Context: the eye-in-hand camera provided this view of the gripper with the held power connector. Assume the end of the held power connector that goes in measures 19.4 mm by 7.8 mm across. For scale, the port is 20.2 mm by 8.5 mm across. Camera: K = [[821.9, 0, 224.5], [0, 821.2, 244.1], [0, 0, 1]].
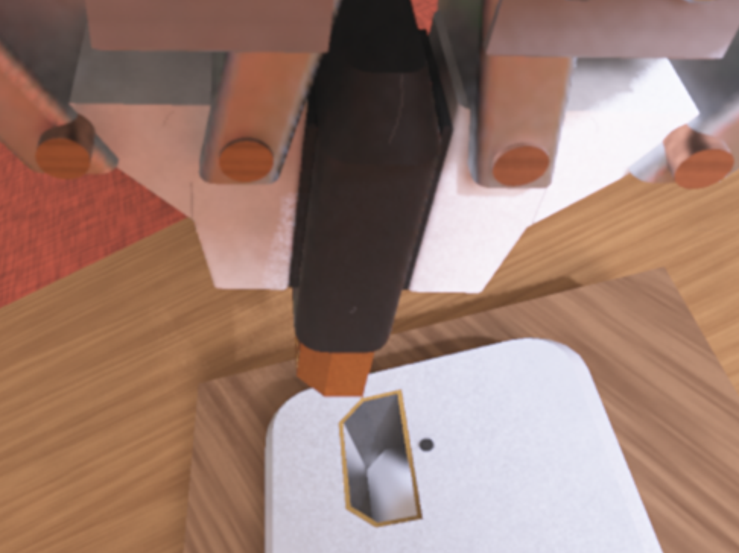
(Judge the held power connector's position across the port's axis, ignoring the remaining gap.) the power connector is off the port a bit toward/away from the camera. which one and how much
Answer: away, 4.1 mm
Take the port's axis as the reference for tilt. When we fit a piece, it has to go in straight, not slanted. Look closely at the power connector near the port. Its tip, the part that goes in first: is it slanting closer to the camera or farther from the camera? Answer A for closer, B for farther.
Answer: B
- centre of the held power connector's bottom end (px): (324, 332)
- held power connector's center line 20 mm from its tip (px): (342, 224)
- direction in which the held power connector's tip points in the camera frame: [-0.01, 0.67, 0.74]
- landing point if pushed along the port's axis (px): (372, 432)
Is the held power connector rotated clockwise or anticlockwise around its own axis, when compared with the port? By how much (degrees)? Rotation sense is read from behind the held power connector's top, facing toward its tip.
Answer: 0°
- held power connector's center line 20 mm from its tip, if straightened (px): (268, 214)
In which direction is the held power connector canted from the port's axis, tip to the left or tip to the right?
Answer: left
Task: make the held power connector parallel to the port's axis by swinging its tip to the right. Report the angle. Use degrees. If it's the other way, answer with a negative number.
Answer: 20
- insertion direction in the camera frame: [0.39, 0.73, 0.57]
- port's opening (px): (376, 456)
